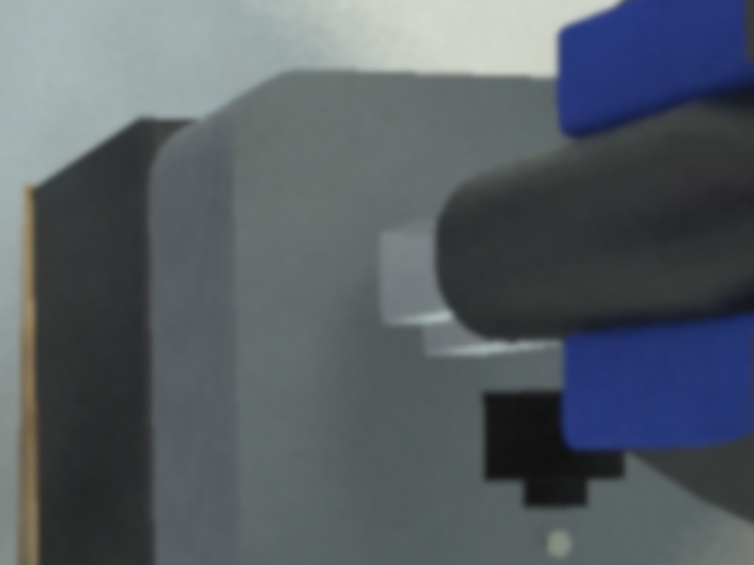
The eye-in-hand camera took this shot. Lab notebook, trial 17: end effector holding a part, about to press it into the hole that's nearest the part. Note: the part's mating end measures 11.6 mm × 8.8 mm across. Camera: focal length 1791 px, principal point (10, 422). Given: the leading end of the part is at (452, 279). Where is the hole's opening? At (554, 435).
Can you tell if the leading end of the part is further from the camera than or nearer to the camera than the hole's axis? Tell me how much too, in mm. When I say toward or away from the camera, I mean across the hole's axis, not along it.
10.9 mm nearer
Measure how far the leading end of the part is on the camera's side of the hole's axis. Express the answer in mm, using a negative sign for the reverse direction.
10.9
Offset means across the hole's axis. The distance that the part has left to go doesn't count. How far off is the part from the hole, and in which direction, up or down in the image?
12.8 mm up
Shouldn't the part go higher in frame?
No
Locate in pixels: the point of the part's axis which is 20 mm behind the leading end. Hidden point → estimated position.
(593, 248)
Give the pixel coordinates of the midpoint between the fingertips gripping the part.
(649, 238)
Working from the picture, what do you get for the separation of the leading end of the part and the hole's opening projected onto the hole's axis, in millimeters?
7.3
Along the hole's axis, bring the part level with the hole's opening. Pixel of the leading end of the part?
(410, 288)
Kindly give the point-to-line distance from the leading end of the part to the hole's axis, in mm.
16.8
